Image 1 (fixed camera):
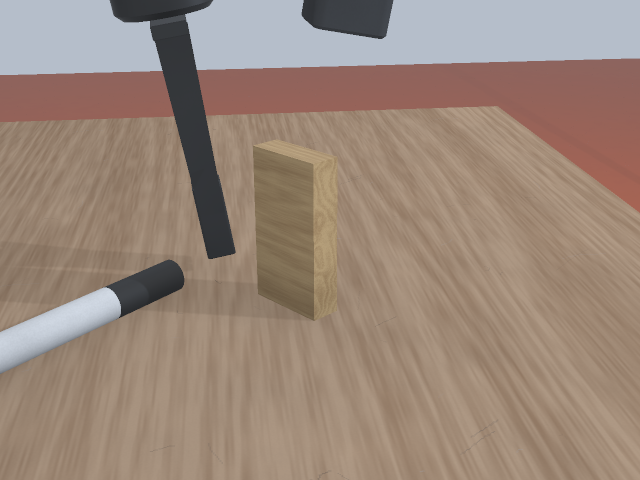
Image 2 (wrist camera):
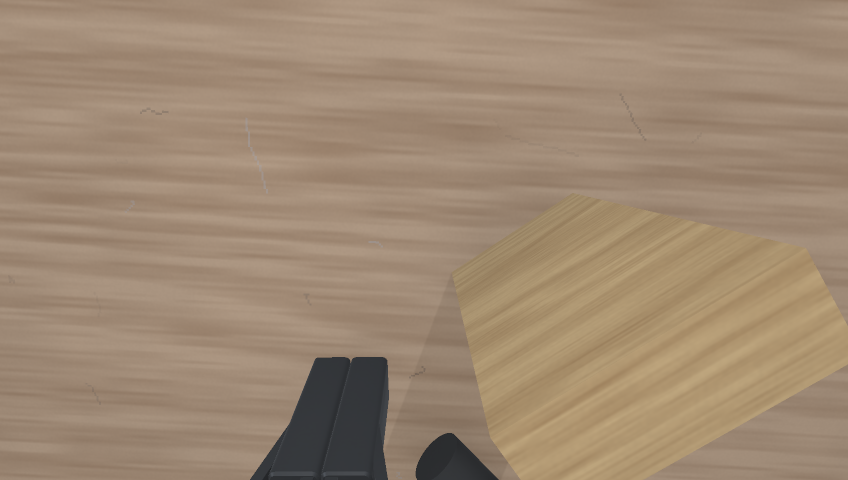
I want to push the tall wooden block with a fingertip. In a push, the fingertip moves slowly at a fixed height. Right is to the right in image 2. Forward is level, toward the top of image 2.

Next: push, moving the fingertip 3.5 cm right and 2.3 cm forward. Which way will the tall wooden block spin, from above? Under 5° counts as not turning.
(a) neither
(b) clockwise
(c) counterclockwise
a

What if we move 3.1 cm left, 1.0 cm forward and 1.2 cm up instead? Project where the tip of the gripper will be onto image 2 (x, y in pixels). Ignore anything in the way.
(216, 364)
